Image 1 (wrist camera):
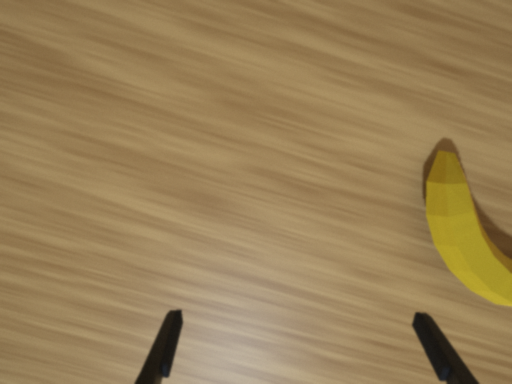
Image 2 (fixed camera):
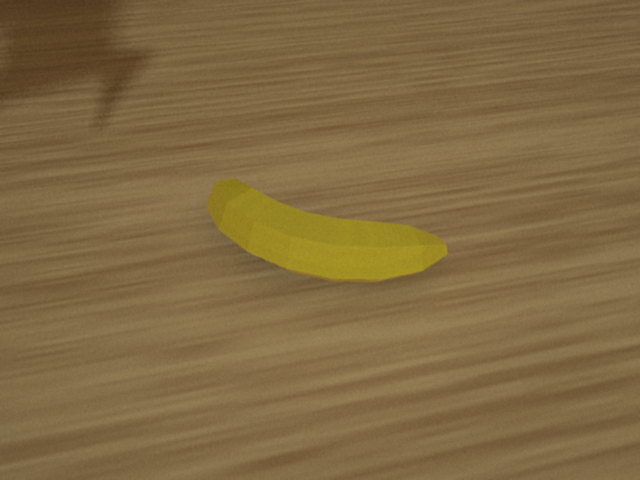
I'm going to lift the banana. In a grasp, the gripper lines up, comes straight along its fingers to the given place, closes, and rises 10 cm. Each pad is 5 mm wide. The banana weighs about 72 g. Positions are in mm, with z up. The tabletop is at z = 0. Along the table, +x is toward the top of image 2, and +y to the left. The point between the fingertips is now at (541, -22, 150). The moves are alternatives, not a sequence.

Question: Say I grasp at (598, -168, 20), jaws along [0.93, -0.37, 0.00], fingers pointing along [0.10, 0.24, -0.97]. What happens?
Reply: A finger hits the banana on the way in.

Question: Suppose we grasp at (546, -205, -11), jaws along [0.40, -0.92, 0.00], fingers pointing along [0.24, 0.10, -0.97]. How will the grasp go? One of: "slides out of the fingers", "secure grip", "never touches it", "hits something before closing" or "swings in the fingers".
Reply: hits something before closing

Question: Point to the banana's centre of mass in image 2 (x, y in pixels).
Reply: (305, 234)

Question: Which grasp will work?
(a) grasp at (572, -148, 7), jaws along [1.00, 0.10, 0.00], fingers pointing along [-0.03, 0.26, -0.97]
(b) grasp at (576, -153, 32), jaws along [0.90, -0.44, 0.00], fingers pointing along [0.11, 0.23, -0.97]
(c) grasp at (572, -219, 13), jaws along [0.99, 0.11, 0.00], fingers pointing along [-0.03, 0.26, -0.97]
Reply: (a)

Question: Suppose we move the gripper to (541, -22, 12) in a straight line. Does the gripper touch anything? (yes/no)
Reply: no
